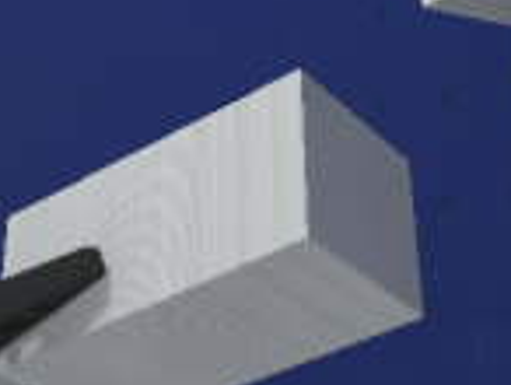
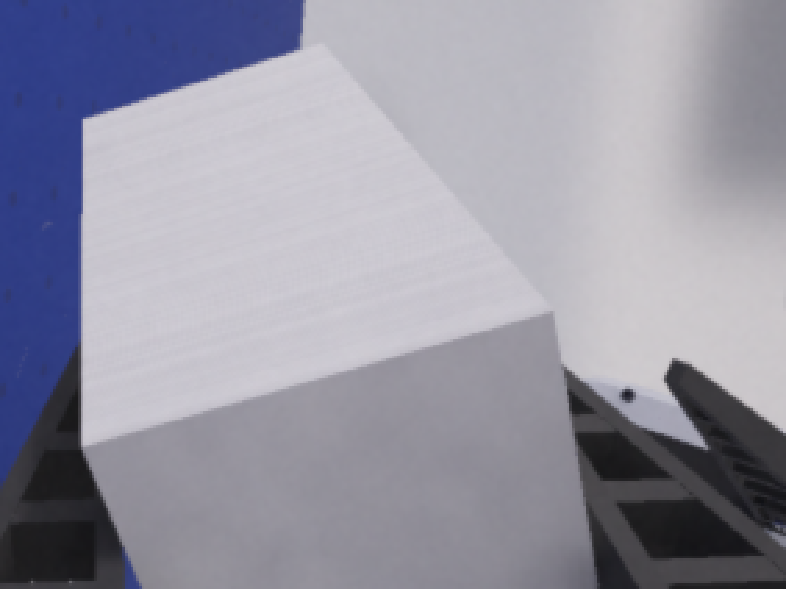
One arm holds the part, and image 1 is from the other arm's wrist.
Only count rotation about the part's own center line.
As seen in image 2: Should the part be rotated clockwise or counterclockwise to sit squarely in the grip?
clockwise
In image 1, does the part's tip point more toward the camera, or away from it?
toward
